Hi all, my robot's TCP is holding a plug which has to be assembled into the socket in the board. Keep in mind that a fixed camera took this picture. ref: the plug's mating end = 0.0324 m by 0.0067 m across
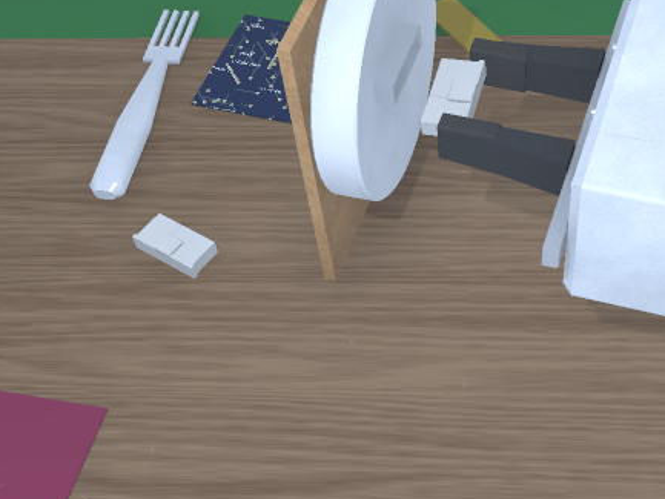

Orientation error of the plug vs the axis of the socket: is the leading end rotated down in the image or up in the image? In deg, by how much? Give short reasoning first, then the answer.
Leading end at (431, 95)
10 mm back along its center line: (457, 98)
If it were straight, that would be at (457, 99)
The difference has a component of 1.4 px up in the image
At about 2.71 px/mm, that's 1.4 / 2.71 = 0.5 mm
Its rear end leans asin(0.5 / 10) = 3° that way, so its leading end points down in the image
So: 3 degrees down

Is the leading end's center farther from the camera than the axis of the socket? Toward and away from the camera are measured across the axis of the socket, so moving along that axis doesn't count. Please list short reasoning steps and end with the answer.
Leading end at (431, 95), socket at (407, 65)
Gap along the axis ≈ 13.6 mm
Pushed straight in, it lands at (397, 90)
Its miss has a component of 6.6 px closer to the camera
Scale that way ≈ 0.71 px/mm
Offset = 6.6 / 0.71 = 9.3 mm
So: No

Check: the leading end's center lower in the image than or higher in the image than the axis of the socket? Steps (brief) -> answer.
Leading end at (431, 95), socket at (407, 65)
Gap along the axis ≈ 13.6 mm
Pushed straight in, it lands at (397, 90)
Its miss has a component of 26.2 px down in the image
Scale that way ≈ 2.66 px/mm
Offset = 26.2 / 2.66 = 9.8 mm
So: Lower

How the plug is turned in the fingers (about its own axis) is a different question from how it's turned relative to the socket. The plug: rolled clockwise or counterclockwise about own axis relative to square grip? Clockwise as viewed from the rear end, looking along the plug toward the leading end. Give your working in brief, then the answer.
Across its leading end, its midline runs from (420, 128) to (442, 64)
Square in the fingers, that would run from (420, 125) to (442, 67)
So it's rolled about 5° counterclockwise
So: Counterclockwise
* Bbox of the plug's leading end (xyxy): [419, 58, 443, 134]
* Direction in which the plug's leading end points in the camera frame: [-0.96, -0.14, 0.24]
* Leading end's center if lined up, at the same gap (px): (441, 70)
